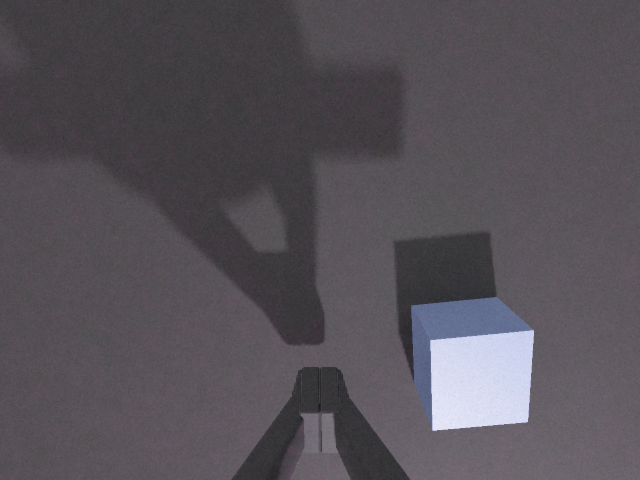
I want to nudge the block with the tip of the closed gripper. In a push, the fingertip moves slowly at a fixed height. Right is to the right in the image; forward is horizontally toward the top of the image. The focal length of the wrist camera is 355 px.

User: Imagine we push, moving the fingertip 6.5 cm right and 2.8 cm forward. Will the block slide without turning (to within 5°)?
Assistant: No

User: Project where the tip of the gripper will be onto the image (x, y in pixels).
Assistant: (474, 329)
